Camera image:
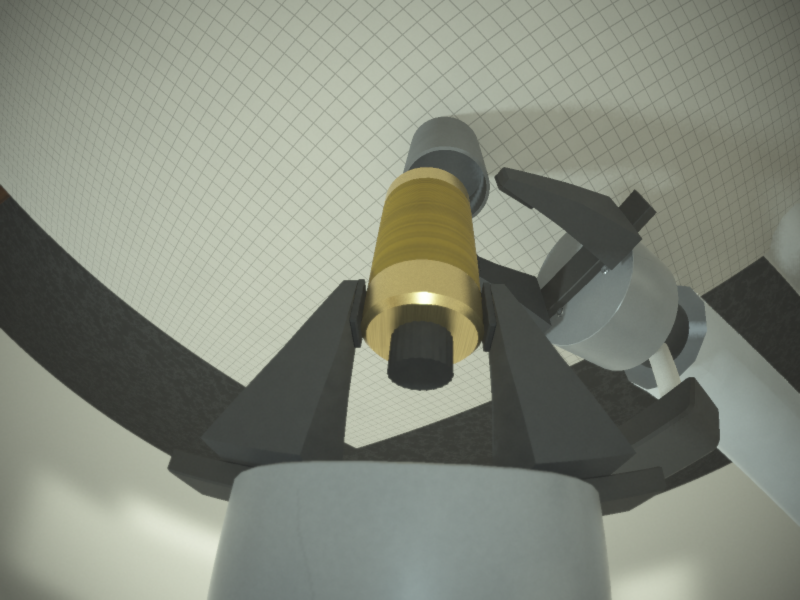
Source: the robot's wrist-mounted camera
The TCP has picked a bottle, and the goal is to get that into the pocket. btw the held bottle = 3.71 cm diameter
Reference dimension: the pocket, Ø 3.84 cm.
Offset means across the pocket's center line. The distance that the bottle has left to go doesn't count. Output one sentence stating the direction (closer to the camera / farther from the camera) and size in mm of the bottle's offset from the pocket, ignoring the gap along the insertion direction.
The bottle is 2.3 mm farther from the camera.
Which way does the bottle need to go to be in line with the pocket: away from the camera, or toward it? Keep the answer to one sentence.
It needs to go toward the camera.
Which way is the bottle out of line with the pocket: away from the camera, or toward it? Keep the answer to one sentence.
It is out of line away from the camera.
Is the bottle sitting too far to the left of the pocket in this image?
Yes
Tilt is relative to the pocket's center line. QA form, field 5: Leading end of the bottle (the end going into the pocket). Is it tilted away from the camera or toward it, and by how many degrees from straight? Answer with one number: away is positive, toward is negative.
-6°
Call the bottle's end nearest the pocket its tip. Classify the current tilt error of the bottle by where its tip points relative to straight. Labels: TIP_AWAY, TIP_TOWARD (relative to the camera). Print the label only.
TIP_TOWARD
